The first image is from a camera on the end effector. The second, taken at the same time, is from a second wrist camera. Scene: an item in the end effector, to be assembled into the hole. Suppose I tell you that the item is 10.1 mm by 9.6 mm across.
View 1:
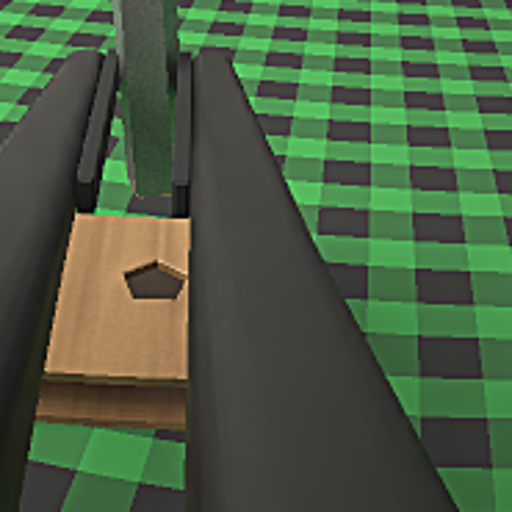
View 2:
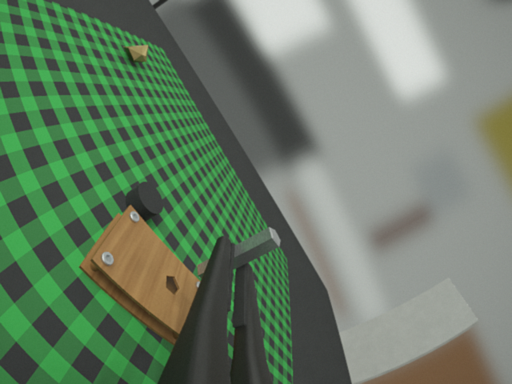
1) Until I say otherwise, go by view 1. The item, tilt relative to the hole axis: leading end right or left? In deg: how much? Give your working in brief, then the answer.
Leading end at (156, 184)
30 mm back along its center line: (144, 20)
If it were straight, that would be at (158, 20)
The difference has a component of 13.4 px left
At about 6.52 px/mm, that's 13.4 / 6.52 = 2.1 mm
Its tail end leans asin(2.1 / 30) = 4° that way, so its leading end points right
Final answer: 4 degrees right
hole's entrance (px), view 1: (155, 280)
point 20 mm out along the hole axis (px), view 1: (156, 189)
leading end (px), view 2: (202, 273)
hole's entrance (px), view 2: (172, 284)
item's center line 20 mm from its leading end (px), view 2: (233, 258)
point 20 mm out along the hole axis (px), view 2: (200, 273)
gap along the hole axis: 21.0 mm
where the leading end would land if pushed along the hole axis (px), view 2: (172, 285)
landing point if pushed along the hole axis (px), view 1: (156, 280)
